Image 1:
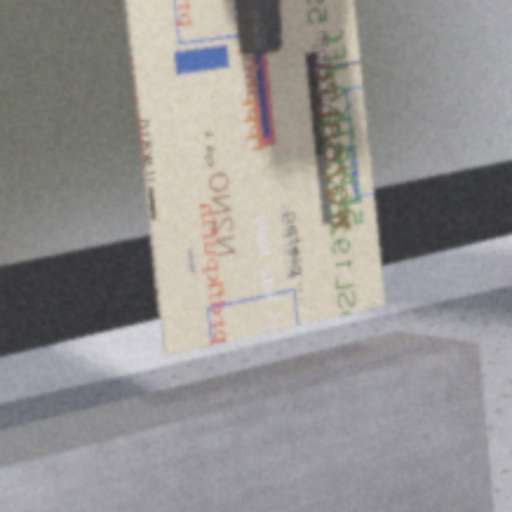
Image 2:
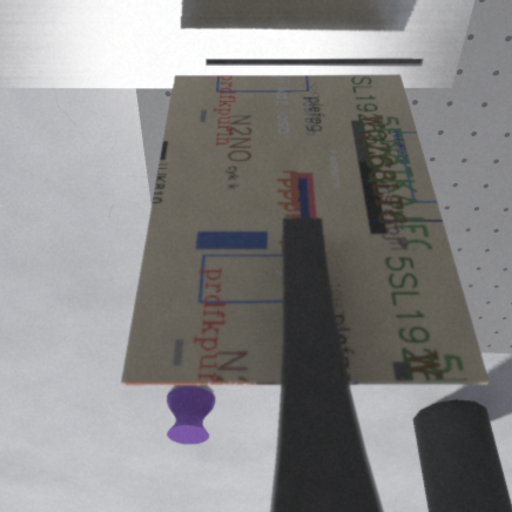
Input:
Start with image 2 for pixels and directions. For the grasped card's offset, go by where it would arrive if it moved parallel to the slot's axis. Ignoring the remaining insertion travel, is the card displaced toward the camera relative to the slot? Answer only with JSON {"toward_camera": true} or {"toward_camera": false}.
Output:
{"toward_camera": true}
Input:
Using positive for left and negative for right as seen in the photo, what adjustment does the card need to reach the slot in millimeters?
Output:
-7 mm
